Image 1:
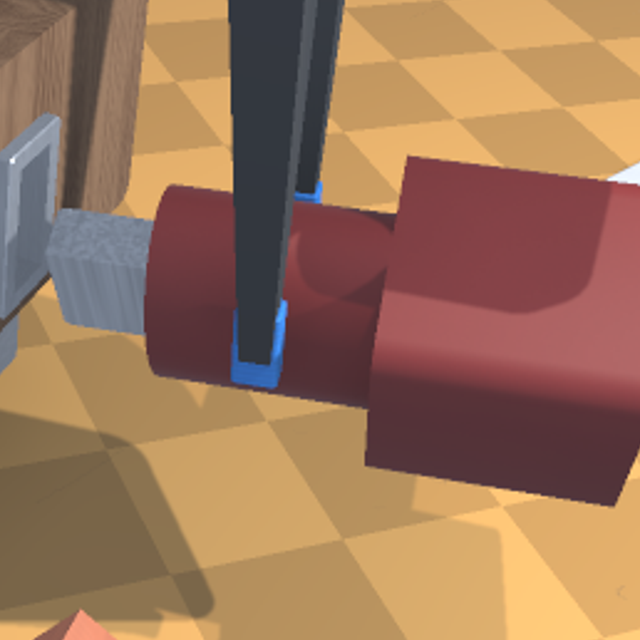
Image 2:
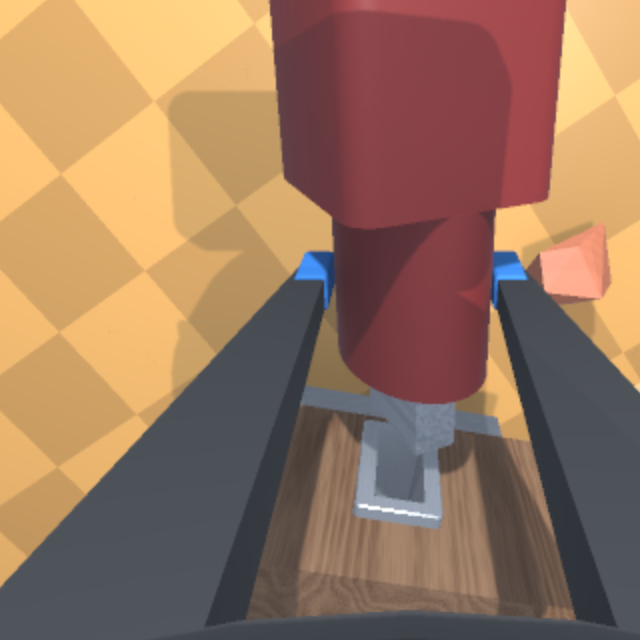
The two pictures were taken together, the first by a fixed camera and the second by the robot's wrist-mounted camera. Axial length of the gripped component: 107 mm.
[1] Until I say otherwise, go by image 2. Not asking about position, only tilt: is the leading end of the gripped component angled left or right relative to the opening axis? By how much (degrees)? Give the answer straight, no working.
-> 10.1° right

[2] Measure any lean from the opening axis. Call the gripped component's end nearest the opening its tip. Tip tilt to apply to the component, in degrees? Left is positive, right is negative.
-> +10.1°
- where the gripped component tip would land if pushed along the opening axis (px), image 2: [404, 446]
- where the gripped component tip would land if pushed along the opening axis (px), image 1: [27, 255]
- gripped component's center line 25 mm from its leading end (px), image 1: [189, 285]

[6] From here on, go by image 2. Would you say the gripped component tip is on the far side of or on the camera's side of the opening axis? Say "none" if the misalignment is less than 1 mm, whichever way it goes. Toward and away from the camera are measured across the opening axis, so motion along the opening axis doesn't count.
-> far side

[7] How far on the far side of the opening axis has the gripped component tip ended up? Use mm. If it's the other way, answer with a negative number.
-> 7.7
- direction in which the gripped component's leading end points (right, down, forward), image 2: [0.00, 0.91, 0.41]
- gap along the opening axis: 7.3 mm
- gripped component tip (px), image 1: [61, 267]
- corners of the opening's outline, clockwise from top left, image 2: [379, 428], [422, 435], [425, 503], [374, 495]

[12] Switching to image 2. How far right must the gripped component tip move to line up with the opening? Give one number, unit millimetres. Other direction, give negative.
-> -0.2
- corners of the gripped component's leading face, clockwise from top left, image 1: [58, 210], [76, 278], [64, 321], [45, 254]

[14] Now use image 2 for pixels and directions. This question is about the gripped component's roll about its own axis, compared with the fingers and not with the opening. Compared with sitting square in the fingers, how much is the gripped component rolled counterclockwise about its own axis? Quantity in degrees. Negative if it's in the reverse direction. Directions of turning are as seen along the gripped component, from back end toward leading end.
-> 26.9

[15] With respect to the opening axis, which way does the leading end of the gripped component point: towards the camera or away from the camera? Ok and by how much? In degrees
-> 6.2° away
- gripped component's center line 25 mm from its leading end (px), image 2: [409, 335]
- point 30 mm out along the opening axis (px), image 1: [176, 268]
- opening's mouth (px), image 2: [400, 463]
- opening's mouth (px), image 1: [32, 219]
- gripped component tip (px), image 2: [409, 421]

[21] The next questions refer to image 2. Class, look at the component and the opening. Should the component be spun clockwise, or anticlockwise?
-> clockwise

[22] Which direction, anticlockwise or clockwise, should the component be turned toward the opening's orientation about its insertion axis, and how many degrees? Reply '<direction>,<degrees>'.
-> clockwise,26.9

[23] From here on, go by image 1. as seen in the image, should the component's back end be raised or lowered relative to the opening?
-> it should be lowered.

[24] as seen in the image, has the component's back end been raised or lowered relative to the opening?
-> it's been raised.

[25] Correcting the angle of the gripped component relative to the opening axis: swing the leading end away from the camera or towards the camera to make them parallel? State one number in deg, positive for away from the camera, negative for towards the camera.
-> 5.7

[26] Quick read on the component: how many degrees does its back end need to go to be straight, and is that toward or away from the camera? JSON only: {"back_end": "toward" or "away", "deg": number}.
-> {"back_end": "toward", "deg": 5.7}
